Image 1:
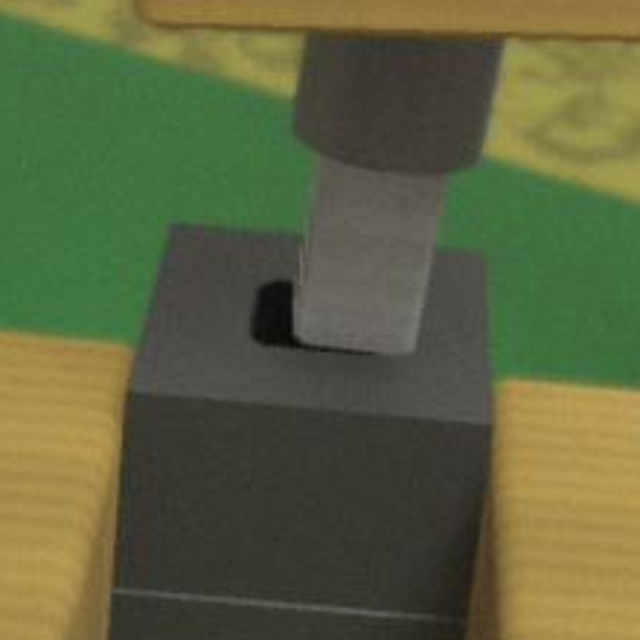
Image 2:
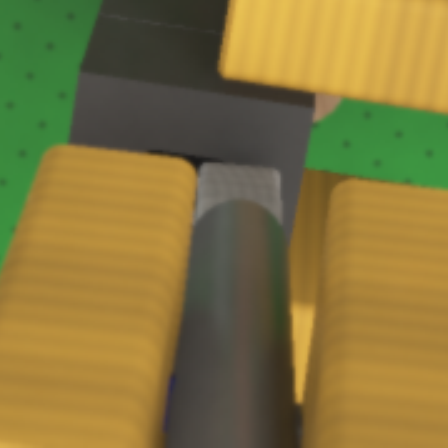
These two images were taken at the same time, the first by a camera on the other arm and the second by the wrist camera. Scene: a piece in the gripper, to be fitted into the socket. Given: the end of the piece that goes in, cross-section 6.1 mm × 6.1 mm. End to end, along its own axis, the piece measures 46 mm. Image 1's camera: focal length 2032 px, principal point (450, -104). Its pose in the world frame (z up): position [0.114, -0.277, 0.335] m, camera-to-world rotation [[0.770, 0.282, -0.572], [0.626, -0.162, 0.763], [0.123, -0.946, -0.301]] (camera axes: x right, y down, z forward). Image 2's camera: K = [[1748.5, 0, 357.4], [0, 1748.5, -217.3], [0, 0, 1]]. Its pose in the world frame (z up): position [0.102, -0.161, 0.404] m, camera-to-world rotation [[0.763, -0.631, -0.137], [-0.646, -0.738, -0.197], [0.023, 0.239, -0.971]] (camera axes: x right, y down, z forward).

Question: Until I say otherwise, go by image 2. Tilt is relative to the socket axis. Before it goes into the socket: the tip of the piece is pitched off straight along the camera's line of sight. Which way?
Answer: Away from the lens

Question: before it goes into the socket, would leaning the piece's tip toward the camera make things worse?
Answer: no

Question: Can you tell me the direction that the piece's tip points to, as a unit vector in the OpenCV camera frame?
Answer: [-0.06, -0.19, 0.98]

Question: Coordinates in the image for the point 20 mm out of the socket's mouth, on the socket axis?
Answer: (155, 341)

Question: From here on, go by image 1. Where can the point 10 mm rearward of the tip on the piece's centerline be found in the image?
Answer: (385, 144)

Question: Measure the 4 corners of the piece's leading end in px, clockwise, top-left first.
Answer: (294, 279), (409, 294), (414, 359), (292, 343)

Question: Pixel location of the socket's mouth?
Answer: (320, 315)

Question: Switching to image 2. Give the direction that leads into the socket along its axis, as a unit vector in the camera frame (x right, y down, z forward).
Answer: [-0.02, -0.25, 0.97]

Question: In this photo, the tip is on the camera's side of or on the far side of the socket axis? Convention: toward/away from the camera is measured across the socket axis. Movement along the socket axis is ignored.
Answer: camera's side

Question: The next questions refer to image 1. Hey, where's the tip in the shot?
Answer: (352, 318)

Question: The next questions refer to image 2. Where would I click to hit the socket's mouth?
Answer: (179, 197)

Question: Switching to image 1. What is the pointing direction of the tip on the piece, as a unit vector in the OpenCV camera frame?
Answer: [-0.18, 0.93, 0.33]

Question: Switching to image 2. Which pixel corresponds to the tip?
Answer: (236, 201)

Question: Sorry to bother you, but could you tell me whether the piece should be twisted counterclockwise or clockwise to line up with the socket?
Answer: Clockwise

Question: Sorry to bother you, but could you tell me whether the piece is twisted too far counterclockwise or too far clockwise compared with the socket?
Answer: Counterclockwise

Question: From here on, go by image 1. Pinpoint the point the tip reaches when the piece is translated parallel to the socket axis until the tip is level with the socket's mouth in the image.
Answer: (348, 360)

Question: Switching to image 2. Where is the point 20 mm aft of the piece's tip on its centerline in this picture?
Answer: (233, 332)

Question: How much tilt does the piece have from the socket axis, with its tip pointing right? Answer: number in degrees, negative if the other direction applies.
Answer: -2

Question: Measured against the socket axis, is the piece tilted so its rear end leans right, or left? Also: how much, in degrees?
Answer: 2° right

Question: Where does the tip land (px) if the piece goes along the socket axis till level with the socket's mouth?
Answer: (237, 186)
